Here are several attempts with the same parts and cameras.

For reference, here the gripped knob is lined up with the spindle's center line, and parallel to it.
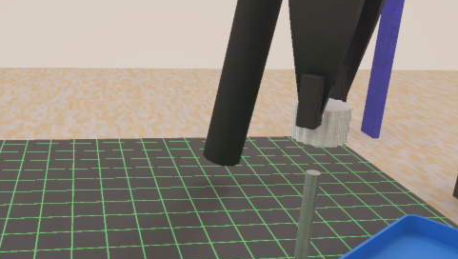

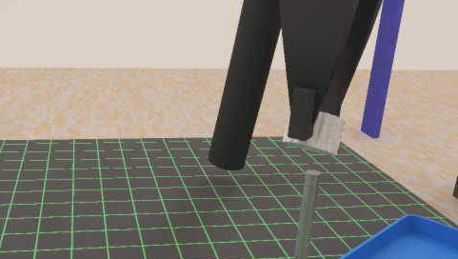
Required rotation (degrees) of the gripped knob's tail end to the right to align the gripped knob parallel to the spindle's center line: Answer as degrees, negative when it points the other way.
-7
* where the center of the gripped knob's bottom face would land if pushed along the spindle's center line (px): (305, 170)
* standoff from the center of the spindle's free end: 11.4 mm

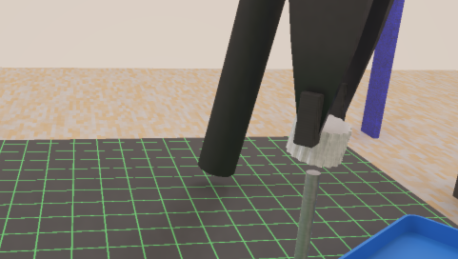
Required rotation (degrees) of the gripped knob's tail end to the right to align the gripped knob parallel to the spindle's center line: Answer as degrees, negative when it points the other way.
-9
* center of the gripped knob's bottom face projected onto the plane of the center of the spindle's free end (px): (310, 176)
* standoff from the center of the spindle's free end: 10.9 mm
